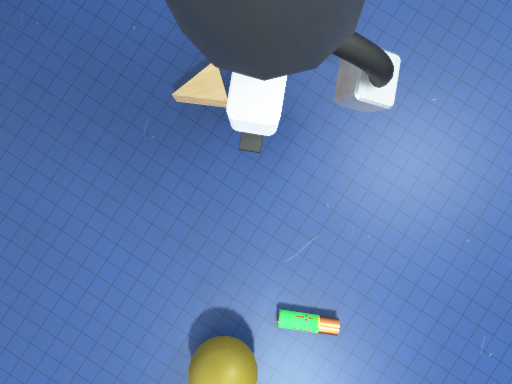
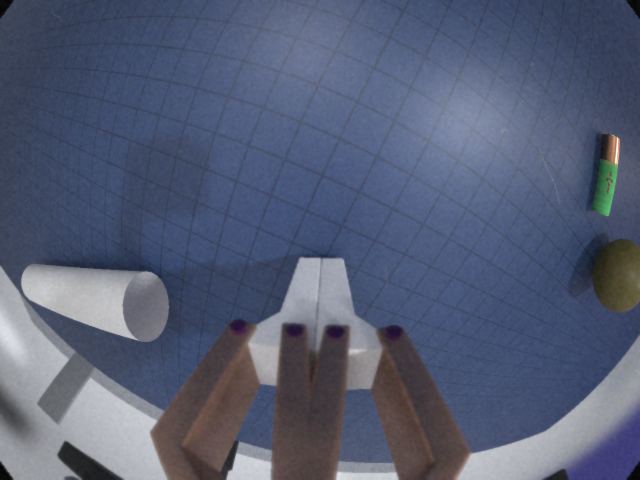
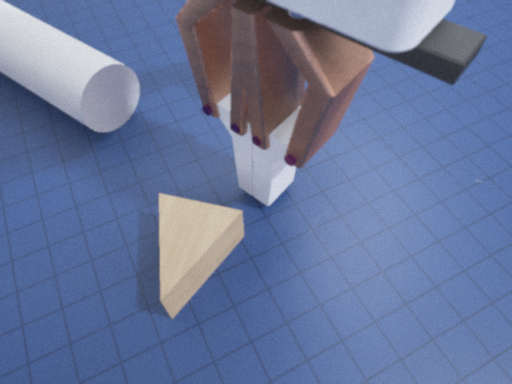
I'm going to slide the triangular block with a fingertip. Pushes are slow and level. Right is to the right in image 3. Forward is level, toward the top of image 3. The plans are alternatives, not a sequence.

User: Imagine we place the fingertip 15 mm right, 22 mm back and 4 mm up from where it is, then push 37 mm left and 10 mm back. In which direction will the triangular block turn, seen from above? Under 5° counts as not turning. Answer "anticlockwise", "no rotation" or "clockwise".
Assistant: anticlockwise

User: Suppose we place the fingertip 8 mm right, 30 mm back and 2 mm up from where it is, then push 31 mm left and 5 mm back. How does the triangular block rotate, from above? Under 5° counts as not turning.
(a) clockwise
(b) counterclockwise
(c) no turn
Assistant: b
